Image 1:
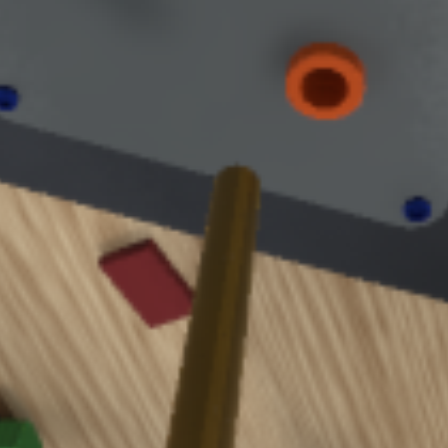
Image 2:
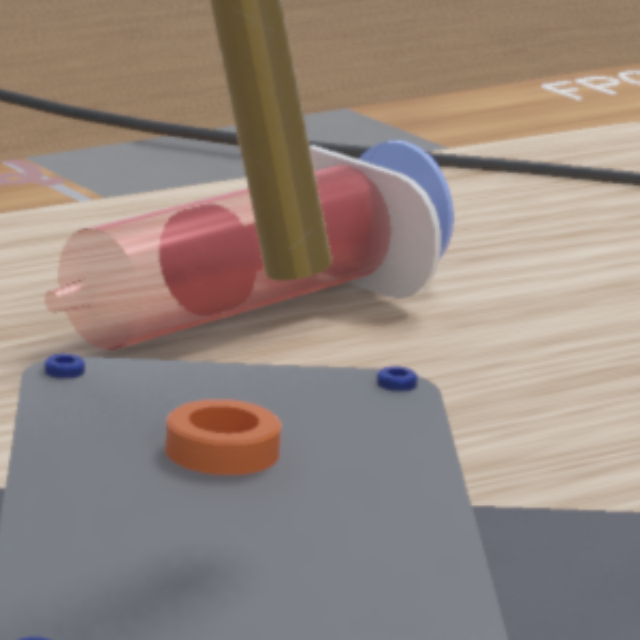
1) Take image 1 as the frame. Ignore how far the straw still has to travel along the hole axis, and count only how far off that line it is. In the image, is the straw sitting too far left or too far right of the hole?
Left
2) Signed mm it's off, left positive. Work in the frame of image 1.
11.5 mm
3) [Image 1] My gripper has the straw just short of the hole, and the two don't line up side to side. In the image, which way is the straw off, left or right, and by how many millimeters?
Left, 11.5 mm
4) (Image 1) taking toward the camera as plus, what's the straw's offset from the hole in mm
-5.8 mm
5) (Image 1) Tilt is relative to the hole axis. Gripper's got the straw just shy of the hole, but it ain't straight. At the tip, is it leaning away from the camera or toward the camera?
Away
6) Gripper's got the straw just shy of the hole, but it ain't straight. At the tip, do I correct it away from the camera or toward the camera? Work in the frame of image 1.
Toward
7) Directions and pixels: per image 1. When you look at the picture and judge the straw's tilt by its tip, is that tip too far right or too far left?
The tip is too far left.
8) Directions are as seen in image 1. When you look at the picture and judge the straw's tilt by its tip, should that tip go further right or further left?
The tip should go further right.
